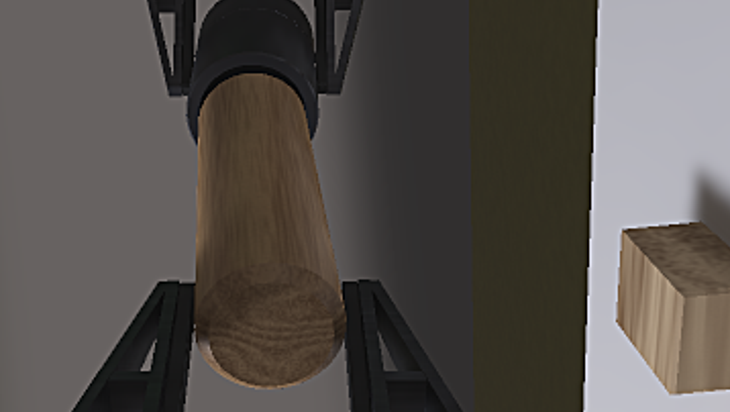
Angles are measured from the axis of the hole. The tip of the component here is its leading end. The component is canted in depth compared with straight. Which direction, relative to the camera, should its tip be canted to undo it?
Toward the camera
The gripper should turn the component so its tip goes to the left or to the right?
So the tip goes to the right.
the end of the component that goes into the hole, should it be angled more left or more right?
right
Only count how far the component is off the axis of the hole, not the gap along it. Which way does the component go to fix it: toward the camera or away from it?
Away from the camera, 2.7 mm.
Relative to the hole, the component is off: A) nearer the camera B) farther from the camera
A
